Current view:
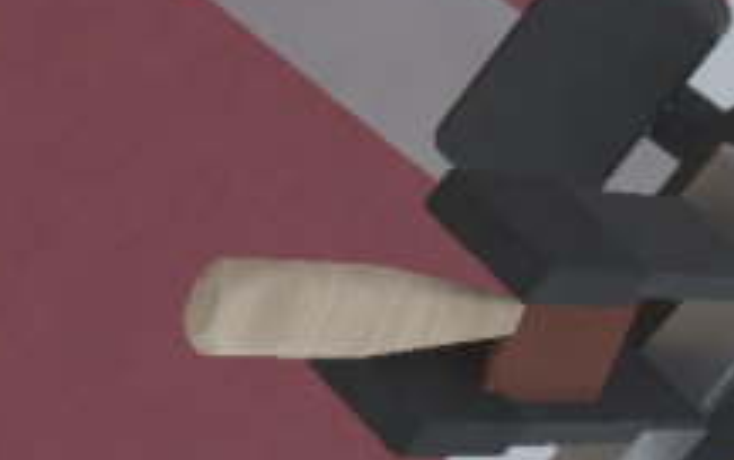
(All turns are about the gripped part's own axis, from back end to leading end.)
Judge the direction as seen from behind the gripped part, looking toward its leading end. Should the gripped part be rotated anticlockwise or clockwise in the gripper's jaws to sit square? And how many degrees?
17° anticlockwise

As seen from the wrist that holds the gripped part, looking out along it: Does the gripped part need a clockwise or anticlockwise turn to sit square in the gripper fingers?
anticlockwise
